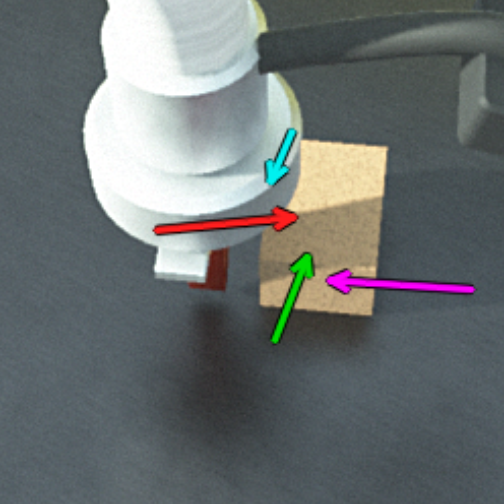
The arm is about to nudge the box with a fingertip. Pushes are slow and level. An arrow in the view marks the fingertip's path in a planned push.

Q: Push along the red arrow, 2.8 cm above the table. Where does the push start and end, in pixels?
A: From (157, 230) to (292, 217)

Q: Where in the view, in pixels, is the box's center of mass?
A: (323, 226)

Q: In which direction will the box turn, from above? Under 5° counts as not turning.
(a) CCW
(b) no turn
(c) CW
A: b
